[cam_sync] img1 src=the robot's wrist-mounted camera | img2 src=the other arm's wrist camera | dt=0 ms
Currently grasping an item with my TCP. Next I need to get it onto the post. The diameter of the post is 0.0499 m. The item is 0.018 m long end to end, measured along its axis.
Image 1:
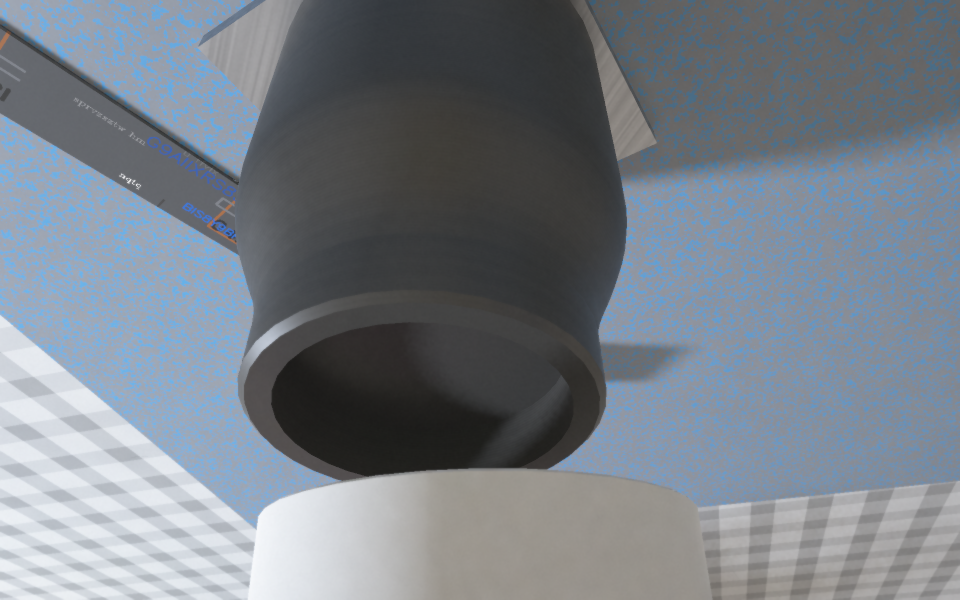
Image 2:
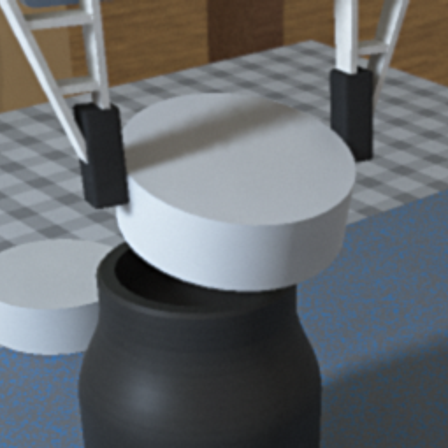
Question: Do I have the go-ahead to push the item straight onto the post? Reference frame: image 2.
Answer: Not yet. Tilt the item's tail end 5.6° to the left and 10.9° away from the viewer, pivoting on its leading end. Move the item 9 mm to the left and 1 mm away from the viewer. Then push it straight on.
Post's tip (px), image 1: [424, 416]
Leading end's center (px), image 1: [479, 524]
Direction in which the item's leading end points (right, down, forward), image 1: [-0.02, -0.88, 0.47]
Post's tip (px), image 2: [197, 266]
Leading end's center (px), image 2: [232, 220]
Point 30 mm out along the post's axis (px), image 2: [193, 152]
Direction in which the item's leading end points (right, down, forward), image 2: [-0.17, 0.70, 0.70]
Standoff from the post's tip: 13 mm
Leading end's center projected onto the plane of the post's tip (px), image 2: [232, 269]
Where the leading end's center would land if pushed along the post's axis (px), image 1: [478, 433]

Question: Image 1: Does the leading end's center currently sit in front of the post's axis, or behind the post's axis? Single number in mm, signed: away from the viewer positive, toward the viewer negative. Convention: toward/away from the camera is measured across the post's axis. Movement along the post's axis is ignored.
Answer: 5
